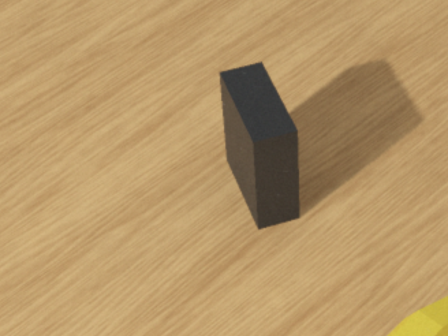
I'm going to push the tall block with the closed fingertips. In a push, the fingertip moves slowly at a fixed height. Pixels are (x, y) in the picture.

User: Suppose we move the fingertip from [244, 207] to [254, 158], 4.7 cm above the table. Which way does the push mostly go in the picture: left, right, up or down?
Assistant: up

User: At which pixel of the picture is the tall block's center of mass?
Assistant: [260, 146]

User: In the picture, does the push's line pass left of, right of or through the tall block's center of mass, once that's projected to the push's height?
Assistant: Through it

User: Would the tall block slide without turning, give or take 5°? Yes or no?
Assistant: Yes
